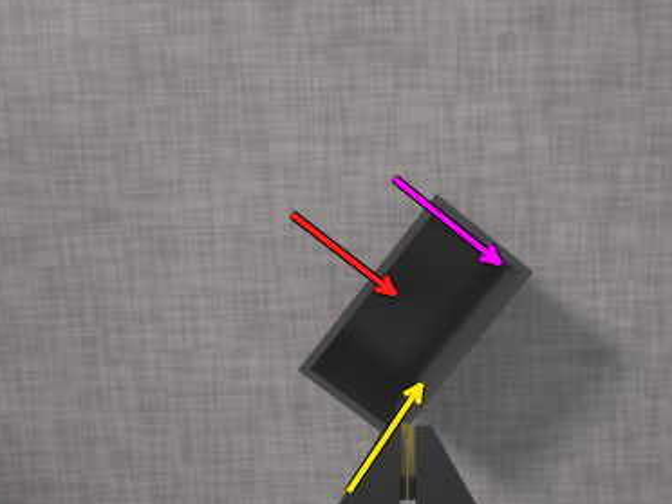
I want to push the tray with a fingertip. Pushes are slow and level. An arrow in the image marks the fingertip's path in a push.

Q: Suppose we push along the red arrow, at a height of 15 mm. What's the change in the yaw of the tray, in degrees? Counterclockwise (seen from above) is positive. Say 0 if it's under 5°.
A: 0
